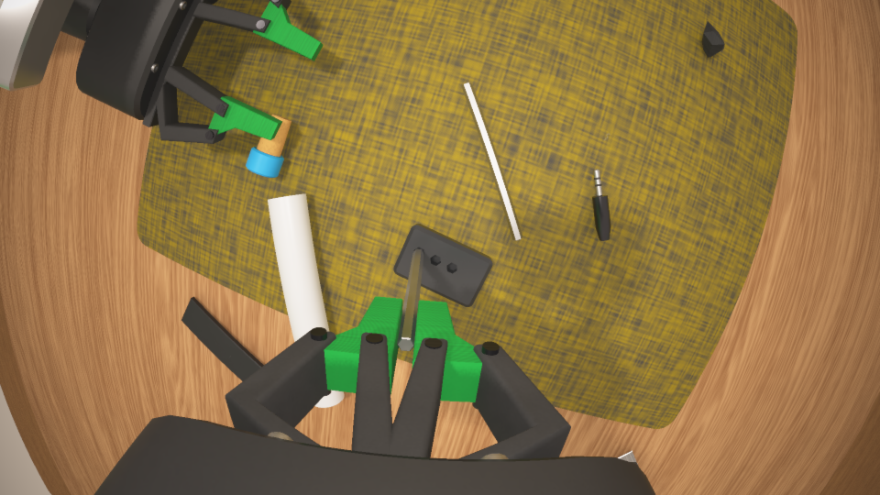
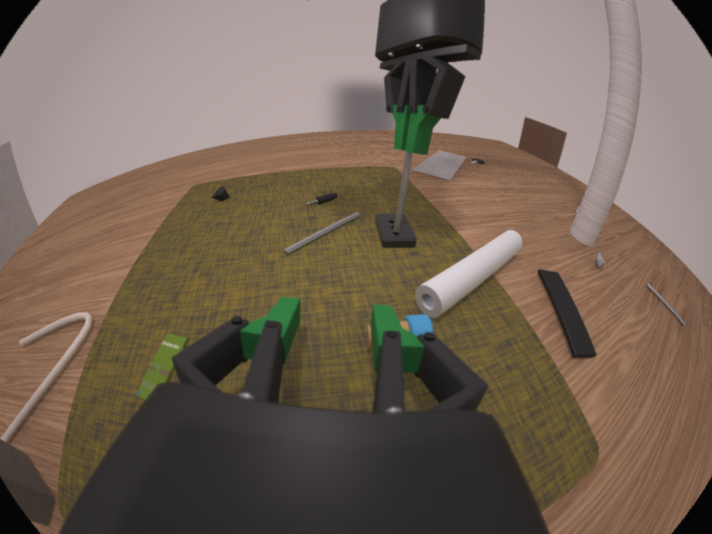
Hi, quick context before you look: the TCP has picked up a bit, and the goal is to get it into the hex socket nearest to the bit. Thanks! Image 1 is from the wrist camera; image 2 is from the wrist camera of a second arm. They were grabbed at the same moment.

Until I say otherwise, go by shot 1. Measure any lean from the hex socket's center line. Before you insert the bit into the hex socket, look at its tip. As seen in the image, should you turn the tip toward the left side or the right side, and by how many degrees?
The right side, 6 degrees
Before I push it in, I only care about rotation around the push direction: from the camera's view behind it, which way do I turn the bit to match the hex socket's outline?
Clockwise
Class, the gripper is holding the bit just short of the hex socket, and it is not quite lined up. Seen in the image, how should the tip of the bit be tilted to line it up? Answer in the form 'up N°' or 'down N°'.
down 7°
